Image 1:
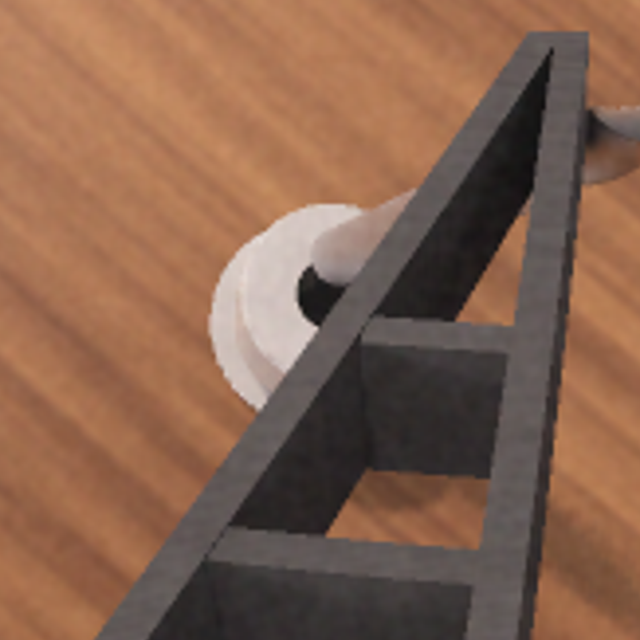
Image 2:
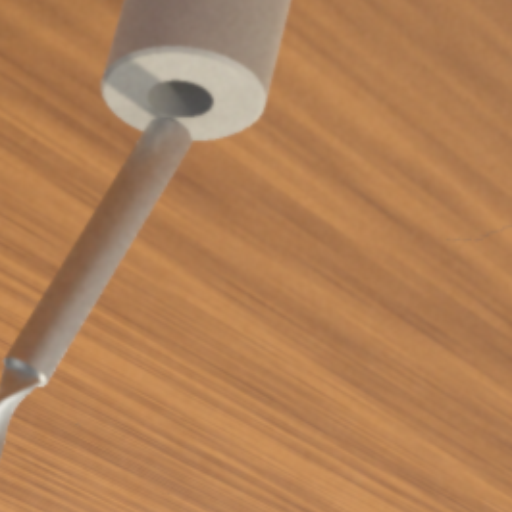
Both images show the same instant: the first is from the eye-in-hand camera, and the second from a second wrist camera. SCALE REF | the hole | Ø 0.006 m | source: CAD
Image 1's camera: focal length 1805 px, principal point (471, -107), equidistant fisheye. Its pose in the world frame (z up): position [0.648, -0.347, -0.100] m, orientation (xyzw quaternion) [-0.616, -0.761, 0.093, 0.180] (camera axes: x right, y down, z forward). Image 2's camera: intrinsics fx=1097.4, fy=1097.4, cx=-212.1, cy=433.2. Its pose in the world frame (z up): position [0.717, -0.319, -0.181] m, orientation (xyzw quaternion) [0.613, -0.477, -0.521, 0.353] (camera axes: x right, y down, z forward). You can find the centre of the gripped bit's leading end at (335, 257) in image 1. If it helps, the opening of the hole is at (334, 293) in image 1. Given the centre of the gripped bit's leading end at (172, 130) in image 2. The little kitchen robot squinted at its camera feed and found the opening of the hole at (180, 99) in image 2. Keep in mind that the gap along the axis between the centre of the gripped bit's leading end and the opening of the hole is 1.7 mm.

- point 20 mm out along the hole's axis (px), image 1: (359, 250)
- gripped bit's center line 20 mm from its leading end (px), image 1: (434, 215)
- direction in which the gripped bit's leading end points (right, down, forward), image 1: [-0.41, 0.32, 0.85]
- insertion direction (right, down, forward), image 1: [-0.16, 0.36, 0.92]
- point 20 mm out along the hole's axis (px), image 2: (129, 292)
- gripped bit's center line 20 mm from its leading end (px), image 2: (68, 300)
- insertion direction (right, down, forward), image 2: [0.30, -0.93, 0.21]
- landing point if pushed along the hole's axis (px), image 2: (176, 114)
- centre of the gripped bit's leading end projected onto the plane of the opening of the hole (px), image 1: (333, 261)
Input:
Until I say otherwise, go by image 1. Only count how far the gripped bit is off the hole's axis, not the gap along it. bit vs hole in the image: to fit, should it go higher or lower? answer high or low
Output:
low
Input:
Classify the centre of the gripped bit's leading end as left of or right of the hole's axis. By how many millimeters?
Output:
0.1 mm left
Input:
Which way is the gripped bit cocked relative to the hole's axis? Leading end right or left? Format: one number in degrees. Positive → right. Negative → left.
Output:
-14.8
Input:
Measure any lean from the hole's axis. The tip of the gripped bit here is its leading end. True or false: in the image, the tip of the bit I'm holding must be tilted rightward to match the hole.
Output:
True
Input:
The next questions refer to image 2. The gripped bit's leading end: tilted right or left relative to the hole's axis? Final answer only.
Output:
right
